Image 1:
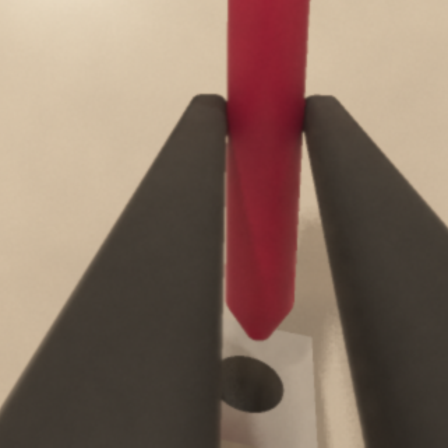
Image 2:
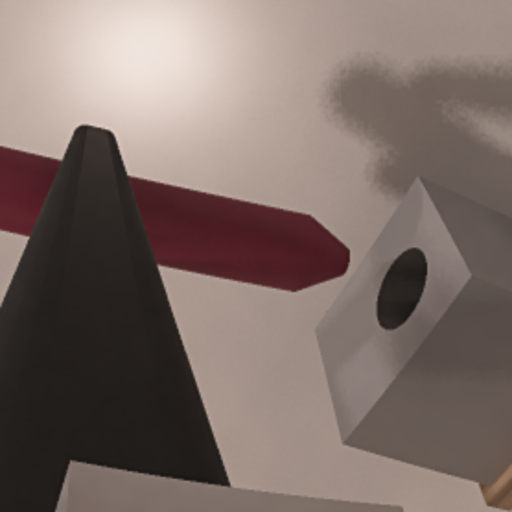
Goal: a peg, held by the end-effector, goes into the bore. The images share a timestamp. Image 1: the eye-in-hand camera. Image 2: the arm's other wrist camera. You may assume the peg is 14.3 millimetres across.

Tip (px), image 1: [258, 332]
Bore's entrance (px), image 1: [247, 383]
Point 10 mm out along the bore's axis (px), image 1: [257, 347]
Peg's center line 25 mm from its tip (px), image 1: [261, 232]
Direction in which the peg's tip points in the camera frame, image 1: [-0.01, 0.92, 0.40]
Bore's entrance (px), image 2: [401, 288]
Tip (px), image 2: [344, 261]
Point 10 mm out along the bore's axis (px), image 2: [357, 271]
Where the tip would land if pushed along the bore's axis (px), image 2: [397, 282]
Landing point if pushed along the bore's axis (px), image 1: [246, 375]
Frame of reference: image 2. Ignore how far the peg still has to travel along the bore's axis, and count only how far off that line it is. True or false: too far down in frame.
False
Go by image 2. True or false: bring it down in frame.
True
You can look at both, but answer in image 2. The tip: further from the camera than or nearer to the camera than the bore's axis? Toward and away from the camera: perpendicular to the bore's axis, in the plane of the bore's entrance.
Further
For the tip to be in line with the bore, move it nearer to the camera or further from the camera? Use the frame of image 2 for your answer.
Nearer
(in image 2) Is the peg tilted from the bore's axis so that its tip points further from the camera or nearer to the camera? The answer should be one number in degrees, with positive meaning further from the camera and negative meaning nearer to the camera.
-4
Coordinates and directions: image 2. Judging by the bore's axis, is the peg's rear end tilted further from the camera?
Yes
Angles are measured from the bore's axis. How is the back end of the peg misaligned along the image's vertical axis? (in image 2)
Tilted down
